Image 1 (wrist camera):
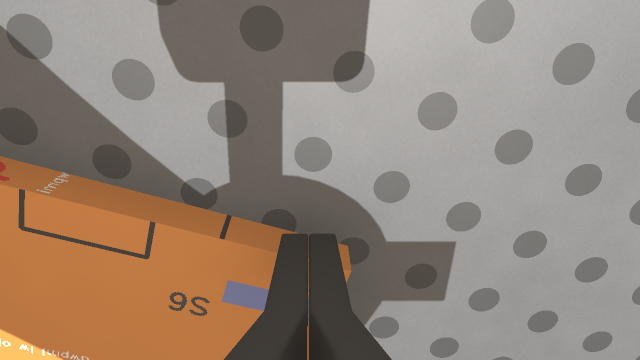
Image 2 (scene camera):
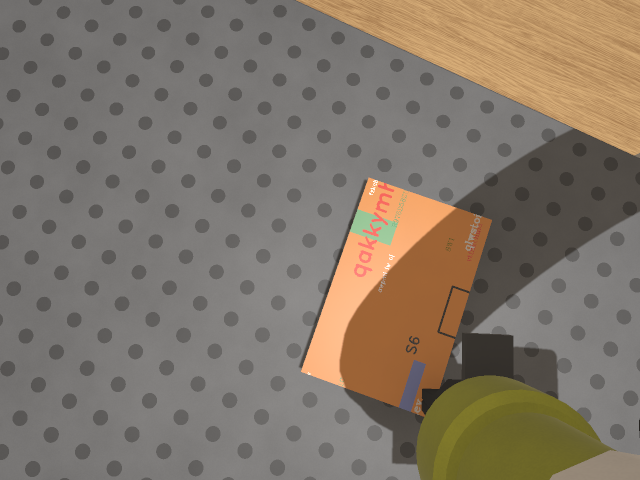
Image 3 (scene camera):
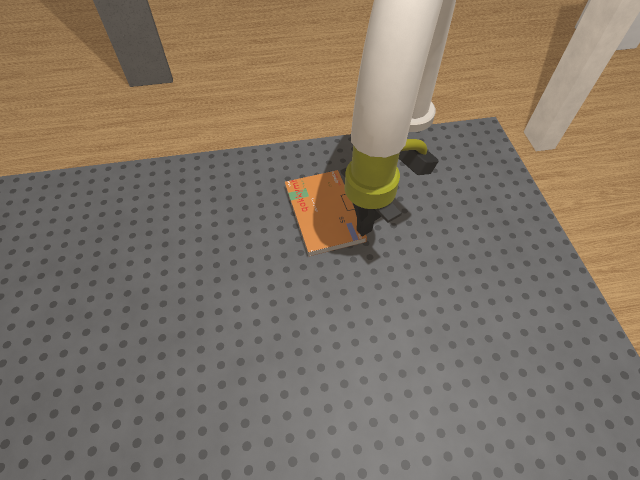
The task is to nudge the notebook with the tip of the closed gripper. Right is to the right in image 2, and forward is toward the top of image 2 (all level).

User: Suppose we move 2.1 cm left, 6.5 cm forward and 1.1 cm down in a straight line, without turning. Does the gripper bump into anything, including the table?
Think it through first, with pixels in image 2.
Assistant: Path of the gripper's tip: [436, 400] to [399, 301]
Height above the table: 1.3 cm to 0.2 cm
After 0.6 cm, a finger hits the notebook at [441, 380].
Answer: Yes
